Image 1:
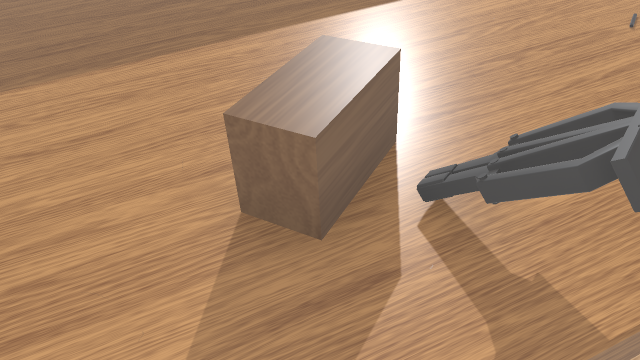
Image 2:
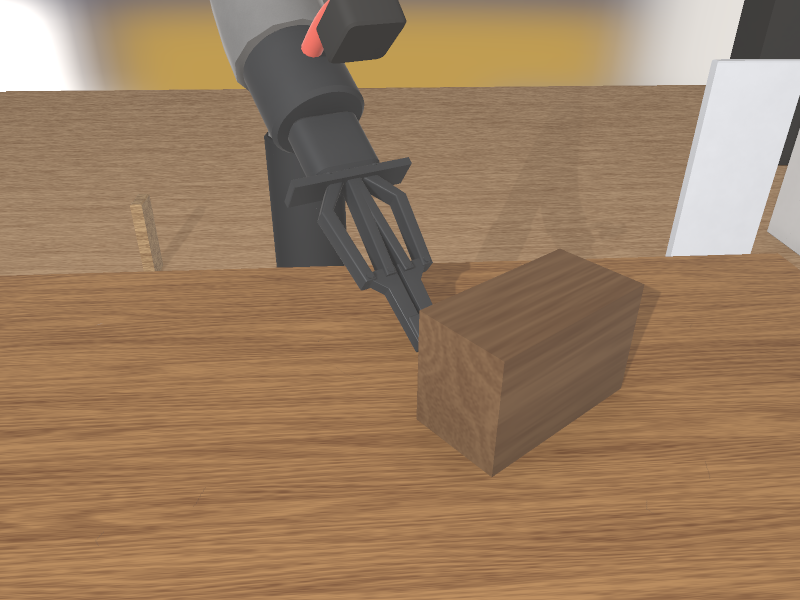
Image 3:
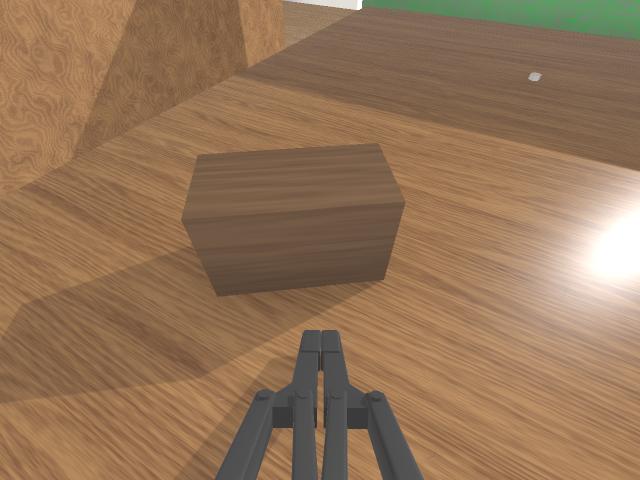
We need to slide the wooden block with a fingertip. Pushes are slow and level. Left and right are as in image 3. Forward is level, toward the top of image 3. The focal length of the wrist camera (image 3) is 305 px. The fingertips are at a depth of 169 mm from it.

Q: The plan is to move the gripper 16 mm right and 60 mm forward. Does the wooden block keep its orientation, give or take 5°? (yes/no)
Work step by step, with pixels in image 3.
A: The push goes from [321, 339] to [344, 255].
In image 3, it goes mostly up.
The center of mass is at [296, 221]. Projected to the push's height, it's at [298, 248].
The push's line passes right of the center of mass.
Pushing up, right of the center of mass, turns it counterclockwise.
Answer: no
